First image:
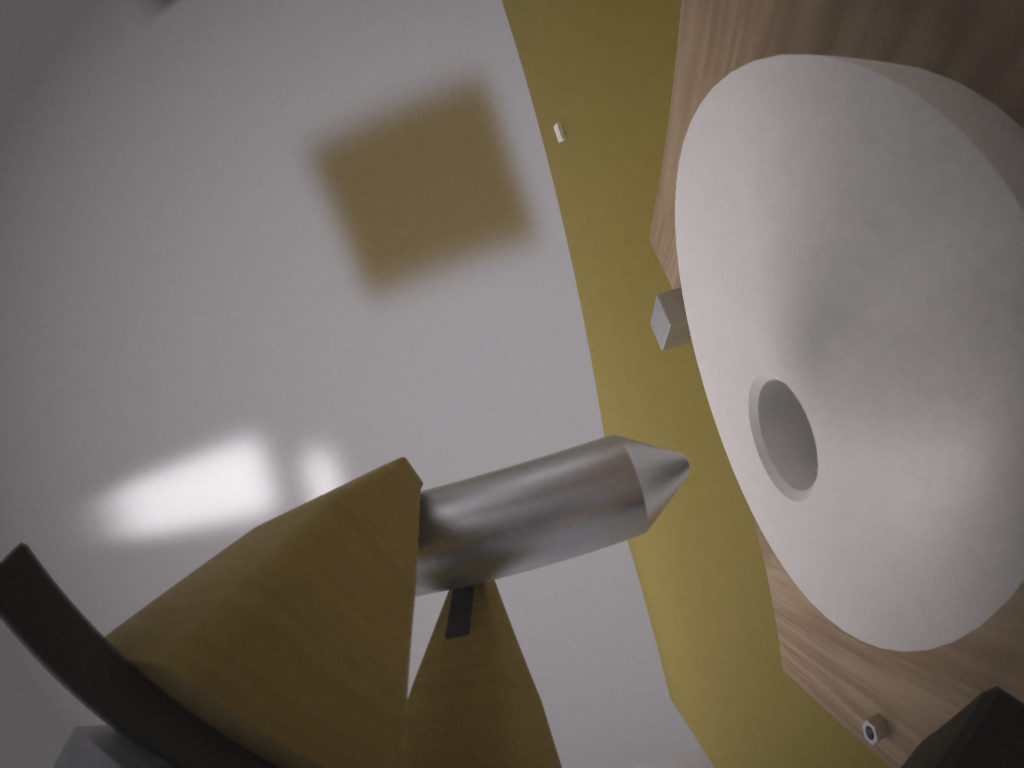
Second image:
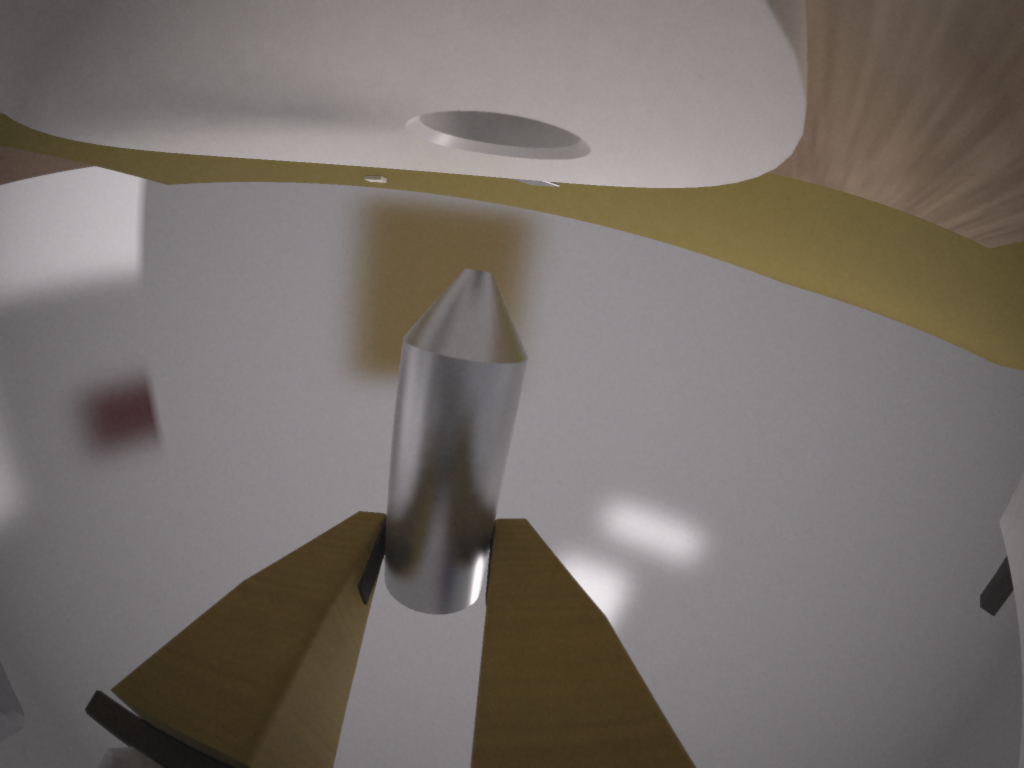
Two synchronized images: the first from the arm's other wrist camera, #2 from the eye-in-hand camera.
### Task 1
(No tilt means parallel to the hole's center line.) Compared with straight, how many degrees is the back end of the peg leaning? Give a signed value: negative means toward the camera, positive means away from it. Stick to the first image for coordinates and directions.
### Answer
-6°

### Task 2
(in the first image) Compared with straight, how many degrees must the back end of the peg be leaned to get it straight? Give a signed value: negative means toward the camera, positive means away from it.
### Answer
+6°

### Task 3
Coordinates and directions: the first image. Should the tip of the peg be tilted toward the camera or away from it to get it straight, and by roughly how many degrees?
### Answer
Toward the camera, 6°

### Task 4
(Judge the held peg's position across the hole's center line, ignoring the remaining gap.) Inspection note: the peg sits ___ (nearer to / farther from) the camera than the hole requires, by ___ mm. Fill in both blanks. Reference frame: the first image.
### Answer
Farther from, 2.8 mm

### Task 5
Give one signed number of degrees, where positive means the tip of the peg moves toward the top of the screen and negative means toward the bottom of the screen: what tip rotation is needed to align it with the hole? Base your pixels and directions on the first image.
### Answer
-2

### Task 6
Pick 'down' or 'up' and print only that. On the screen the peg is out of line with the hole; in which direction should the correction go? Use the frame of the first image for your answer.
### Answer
down

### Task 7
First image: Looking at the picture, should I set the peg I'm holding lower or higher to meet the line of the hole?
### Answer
lower

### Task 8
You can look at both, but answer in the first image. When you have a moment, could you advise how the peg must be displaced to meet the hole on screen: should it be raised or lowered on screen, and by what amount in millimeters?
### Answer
Lowered, 2.6 mm
